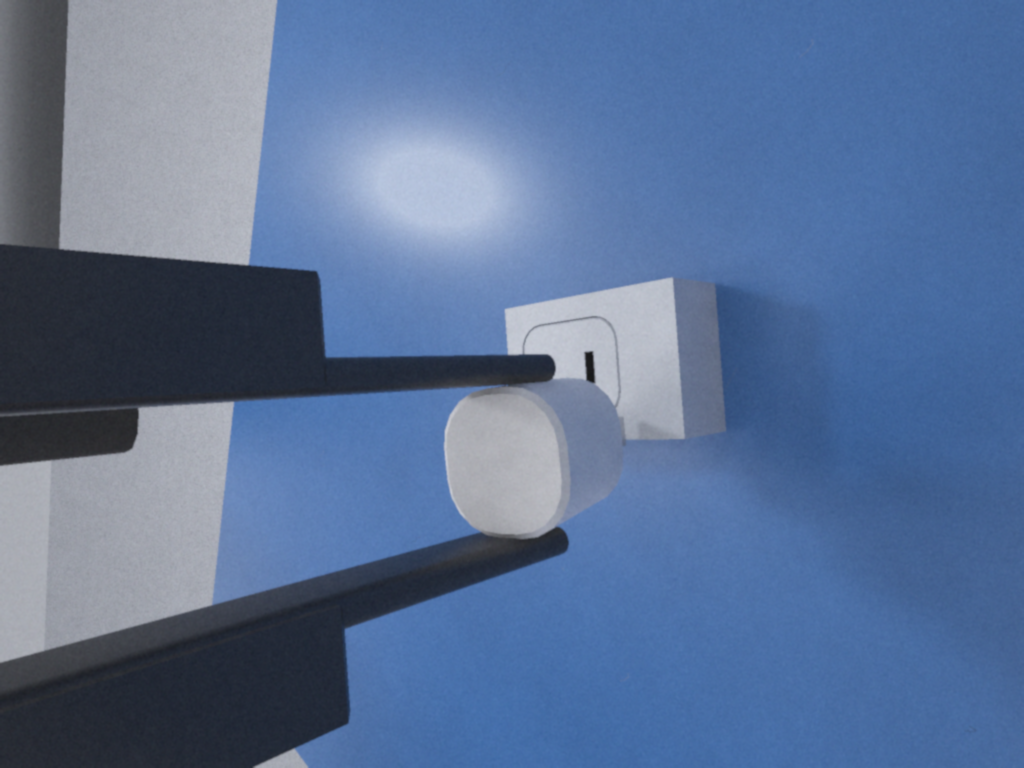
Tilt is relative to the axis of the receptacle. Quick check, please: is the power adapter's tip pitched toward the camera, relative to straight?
No
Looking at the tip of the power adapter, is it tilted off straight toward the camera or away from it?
Away
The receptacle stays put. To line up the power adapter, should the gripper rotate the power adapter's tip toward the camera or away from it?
Rotate the tip 15° toward the camera.
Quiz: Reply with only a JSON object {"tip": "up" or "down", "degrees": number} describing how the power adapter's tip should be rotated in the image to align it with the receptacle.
{"tip": "down", "degrees": 3}
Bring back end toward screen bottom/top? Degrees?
Toward screen top, 3°
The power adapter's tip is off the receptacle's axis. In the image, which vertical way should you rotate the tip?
Down
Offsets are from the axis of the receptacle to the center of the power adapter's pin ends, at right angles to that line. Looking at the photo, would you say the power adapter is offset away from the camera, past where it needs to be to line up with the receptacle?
No
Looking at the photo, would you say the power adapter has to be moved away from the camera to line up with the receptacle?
Yes
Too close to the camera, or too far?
Too close.
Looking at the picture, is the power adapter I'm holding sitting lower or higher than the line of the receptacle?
lower
